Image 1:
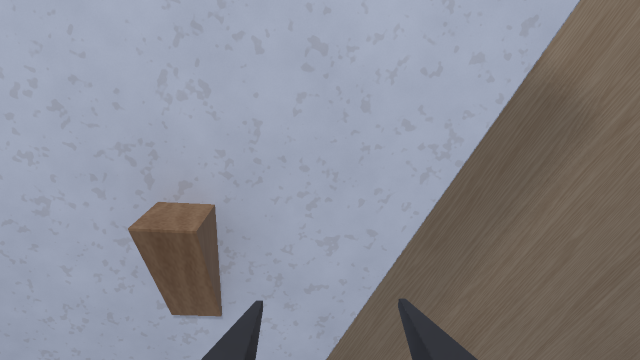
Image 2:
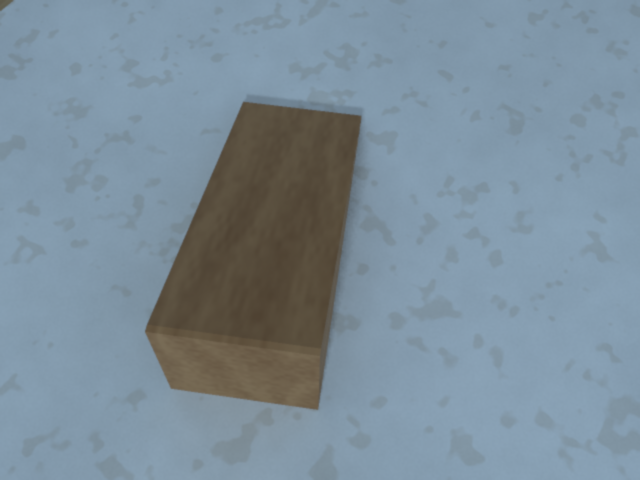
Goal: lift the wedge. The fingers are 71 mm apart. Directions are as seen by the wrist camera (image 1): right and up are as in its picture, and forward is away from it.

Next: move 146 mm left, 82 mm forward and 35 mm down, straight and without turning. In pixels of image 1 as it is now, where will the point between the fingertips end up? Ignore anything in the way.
[144, 305]

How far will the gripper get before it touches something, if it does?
All the way

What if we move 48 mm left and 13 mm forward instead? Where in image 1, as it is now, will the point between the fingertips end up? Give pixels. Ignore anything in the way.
[245, 293]

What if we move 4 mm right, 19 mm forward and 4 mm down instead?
[336, 296]

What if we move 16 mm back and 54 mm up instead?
[332, 202]

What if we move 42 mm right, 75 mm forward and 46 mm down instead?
[382, 322]
